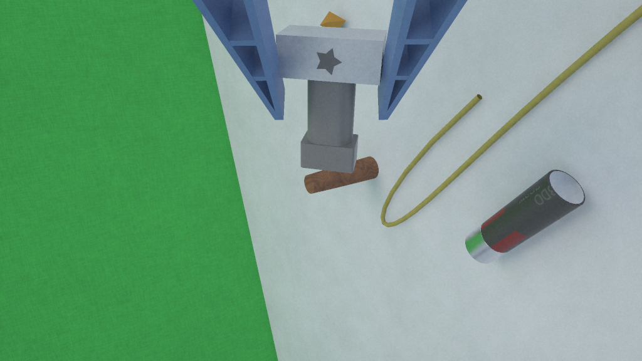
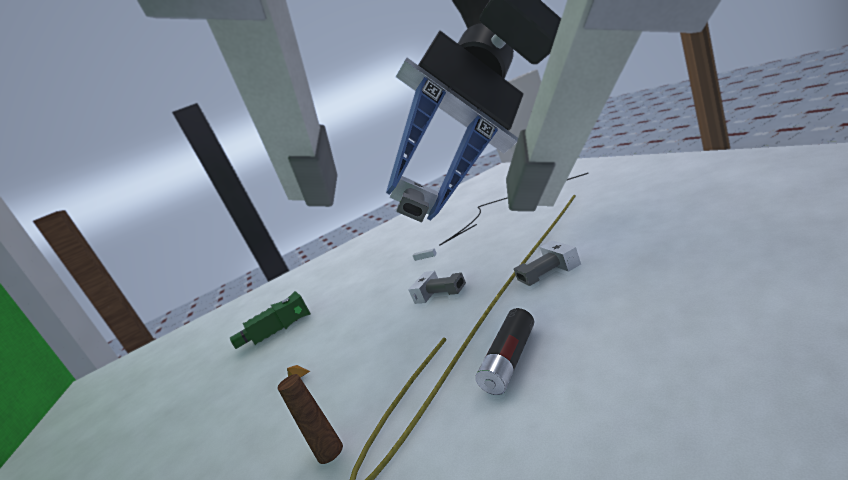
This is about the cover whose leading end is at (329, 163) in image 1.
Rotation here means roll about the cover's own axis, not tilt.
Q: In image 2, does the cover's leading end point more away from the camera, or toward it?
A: toward

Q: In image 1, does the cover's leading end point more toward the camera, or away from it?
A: away

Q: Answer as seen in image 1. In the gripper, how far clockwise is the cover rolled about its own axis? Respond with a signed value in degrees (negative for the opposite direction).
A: 9.8
